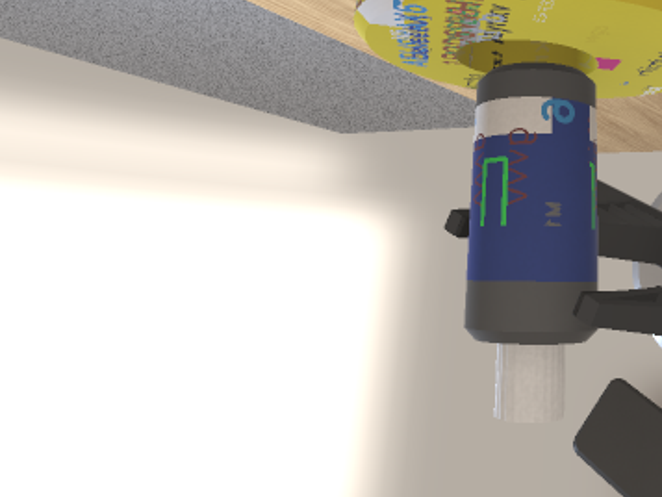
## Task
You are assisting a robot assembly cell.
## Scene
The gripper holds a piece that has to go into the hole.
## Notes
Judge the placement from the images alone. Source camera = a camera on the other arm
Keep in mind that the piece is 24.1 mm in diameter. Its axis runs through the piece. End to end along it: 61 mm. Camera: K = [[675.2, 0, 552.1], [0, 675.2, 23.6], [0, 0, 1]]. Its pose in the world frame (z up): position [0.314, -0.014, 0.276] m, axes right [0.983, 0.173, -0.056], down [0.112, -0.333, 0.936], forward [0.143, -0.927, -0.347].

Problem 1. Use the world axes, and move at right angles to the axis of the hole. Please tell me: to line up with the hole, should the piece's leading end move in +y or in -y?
+y
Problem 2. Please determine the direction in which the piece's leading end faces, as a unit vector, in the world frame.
[-0.04, -0.02, -1.00]
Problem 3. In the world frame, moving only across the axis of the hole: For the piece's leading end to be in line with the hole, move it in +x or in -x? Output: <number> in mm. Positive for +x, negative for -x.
-2.8
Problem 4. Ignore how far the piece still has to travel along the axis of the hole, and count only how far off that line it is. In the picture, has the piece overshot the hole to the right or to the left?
It has overshot to the right.
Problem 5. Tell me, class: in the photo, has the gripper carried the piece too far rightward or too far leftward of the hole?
It has carried it too far rightward.
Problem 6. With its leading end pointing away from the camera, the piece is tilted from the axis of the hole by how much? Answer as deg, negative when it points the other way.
2
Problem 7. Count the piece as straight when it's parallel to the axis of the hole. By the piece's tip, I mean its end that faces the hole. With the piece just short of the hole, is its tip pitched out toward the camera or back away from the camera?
Back away from the camera
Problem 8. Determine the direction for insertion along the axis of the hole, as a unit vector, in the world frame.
[0.00, 0.02, -1.00]
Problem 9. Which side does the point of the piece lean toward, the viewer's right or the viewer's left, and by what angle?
The viewer's left, 2°
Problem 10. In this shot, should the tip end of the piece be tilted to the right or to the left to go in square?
It should be tilted to the right.
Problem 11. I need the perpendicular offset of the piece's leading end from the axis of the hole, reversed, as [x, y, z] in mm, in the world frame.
[-2.8, 4.1, 0.1]
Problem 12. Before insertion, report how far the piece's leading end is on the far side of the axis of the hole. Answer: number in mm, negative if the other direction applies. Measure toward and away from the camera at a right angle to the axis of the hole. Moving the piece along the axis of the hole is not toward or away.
4.4
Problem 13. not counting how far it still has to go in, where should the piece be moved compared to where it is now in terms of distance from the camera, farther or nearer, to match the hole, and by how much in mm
nearer, 4.4 mm
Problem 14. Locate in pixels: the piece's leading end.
[536, 76]
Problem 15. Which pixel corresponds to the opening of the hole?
[526, 61]
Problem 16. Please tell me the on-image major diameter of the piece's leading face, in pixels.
98
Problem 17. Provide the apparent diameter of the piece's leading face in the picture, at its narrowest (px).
28
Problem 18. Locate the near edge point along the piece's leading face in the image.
[538, 62]
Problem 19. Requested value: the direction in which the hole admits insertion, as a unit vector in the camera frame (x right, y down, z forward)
[0.06, -0.94, 0.33]
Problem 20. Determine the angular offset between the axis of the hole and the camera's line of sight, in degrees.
74
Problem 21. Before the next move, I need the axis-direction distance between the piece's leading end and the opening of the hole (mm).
1.9
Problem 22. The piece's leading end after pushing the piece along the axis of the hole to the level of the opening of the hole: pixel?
[537, 68]
